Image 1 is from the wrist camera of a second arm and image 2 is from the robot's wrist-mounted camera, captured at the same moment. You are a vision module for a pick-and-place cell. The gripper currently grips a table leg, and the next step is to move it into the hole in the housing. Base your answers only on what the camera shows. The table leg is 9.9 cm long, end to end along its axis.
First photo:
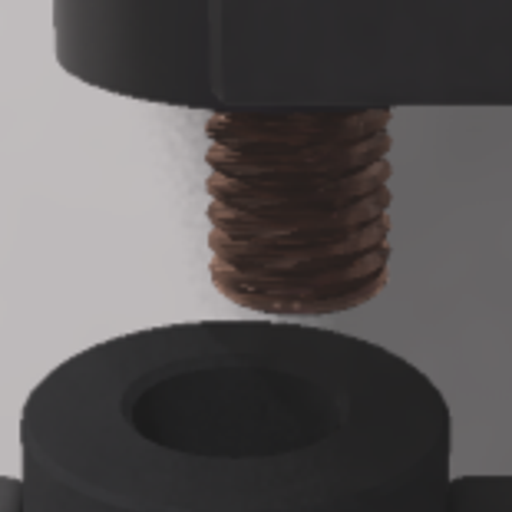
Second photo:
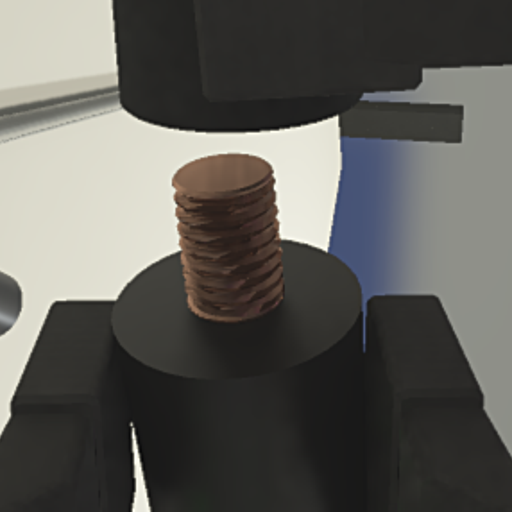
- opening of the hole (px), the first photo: (235, 401)
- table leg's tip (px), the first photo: (299, 278)
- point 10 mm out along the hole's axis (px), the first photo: (235, 227)
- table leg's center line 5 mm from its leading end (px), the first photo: (298, 192)
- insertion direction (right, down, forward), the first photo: [0.00, 0.97, 0.25]
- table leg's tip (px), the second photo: (222, 171)
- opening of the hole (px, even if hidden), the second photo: (241, 95)
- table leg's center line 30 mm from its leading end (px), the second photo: (251, 434)
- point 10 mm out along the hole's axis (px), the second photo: (244, 191)
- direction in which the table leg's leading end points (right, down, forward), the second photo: [-0.10, -0.96, -0.28]
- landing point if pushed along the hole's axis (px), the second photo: (219, 106)
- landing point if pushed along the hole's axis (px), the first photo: (298, 387)
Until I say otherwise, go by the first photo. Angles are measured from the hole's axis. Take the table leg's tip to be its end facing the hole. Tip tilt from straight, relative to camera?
3° away from the camera.
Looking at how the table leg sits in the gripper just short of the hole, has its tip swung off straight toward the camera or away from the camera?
Its tip has swung 3° away from the camera.
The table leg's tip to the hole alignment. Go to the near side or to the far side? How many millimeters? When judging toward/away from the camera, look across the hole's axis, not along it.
near side, 2 mm
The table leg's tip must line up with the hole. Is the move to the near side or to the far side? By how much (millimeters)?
near side, 2 mm
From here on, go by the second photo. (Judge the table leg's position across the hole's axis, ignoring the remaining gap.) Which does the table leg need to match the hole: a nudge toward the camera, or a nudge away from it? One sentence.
It needs a nudge away from the camera.
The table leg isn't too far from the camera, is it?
No, it isn't.
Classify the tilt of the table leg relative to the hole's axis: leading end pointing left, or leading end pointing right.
left
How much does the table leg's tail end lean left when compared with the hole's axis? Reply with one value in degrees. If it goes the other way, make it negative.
-3
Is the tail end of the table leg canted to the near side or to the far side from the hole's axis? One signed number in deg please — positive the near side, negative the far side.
-1
